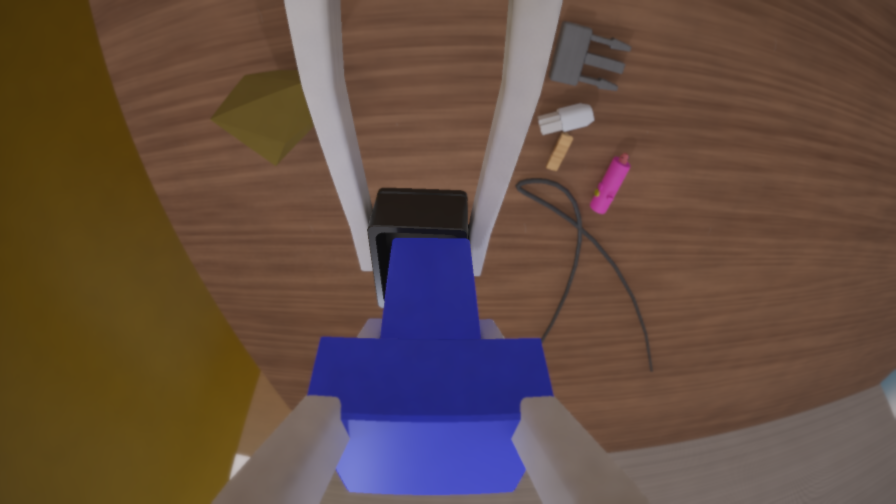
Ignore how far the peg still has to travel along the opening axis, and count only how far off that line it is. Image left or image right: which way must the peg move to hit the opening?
Image left
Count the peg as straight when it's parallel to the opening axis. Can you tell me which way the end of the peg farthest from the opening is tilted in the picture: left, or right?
Right
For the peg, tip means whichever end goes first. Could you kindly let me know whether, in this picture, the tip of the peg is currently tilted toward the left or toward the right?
The tip is tilted toward the left.
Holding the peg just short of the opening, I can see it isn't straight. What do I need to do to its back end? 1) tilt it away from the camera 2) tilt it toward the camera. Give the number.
1
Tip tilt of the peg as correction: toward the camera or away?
As correction, the tip should be tilted 6° toward the camera.
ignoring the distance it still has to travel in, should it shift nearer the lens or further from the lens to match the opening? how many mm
further from the lens, 2.7 mm
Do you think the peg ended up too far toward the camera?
Yes
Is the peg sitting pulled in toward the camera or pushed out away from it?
Pulled in toward the camera, 2.7 mm.
